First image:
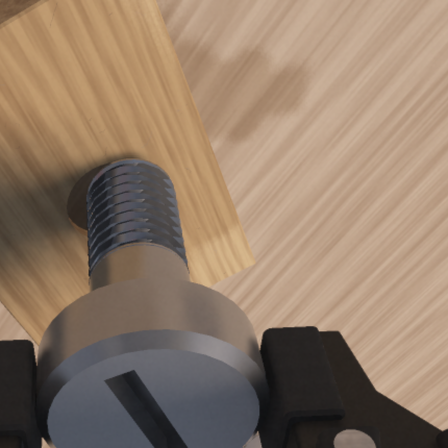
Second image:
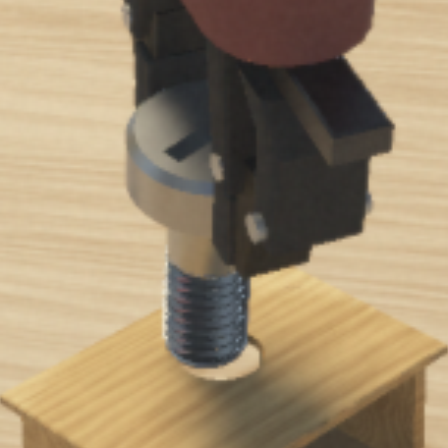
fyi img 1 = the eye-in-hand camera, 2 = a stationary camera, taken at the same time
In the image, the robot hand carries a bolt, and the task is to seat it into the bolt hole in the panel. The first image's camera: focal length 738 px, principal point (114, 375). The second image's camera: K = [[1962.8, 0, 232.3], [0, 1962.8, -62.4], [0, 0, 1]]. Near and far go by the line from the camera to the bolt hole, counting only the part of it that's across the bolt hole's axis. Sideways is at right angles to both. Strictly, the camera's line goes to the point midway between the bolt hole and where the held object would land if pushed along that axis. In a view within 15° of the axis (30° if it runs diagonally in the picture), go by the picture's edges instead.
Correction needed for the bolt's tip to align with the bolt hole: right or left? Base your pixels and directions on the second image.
right

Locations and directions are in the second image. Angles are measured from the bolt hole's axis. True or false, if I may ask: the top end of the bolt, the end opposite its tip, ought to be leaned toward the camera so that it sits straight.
False

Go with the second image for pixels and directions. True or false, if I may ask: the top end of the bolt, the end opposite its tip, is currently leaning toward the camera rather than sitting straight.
True

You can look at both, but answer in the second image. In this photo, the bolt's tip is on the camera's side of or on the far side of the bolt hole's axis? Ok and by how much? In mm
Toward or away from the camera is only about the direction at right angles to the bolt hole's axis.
far side, 2.1 mm

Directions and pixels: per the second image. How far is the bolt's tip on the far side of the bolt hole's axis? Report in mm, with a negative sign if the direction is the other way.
2.1

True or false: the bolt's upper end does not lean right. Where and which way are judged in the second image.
false

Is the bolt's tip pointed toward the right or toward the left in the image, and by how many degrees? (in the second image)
Toward the left, 2.4°

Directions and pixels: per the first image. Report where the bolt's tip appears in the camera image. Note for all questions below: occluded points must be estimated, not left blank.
(130, 195)

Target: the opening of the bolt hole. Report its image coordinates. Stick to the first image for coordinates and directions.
(111, 202)

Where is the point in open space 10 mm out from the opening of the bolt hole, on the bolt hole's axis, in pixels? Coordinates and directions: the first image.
(126, 237)

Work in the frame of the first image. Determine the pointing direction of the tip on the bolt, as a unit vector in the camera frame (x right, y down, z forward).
[-0.04, -0.74, 0.67]

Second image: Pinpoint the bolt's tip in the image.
(205, 340)

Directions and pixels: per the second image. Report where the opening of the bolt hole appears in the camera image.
(221, 354)

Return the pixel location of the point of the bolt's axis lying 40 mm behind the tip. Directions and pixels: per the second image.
(211, 177)

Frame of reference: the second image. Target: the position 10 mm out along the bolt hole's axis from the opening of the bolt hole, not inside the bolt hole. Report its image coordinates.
(220, 307)

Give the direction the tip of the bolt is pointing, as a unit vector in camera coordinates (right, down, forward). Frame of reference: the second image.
[-0.04, 0.82, 0.56]

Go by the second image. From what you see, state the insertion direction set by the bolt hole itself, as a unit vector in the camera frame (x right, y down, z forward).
[0.01, 0.93, 0.38]

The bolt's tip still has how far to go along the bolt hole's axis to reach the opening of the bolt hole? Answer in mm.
1.7 mm

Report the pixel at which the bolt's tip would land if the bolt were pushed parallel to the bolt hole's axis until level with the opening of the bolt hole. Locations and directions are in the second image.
(205, 347)

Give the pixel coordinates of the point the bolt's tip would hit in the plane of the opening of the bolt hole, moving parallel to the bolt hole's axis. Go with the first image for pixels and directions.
(128, 190)

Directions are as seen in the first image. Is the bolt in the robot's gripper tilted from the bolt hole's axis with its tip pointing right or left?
right

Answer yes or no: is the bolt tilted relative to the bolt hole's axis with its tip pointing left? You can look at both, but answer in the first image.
no
